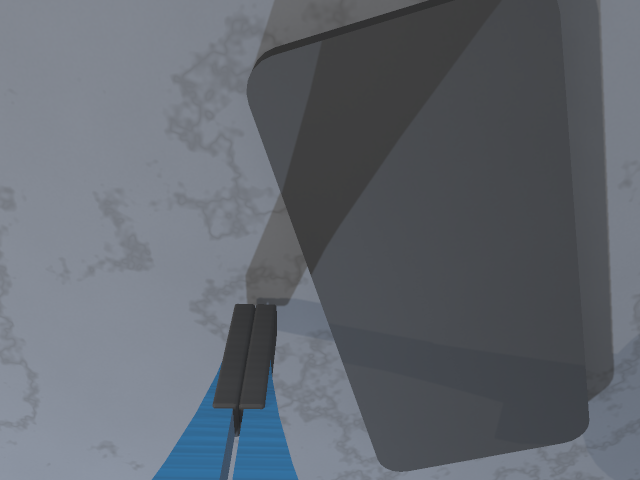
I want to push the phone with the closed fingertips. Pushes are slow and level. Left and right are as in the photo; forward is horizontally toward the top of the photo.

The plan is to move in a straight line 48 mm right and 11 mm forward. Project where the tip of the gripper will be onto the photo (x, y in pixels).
(430, 287)

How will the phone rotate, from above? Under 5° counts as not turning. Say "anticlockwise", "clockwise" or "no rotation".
no rotation

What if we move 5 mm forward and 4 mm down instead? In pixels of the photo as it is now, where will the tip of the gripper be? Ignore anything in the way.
(256, 295)

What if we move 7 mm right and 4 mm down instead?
(283, 310)
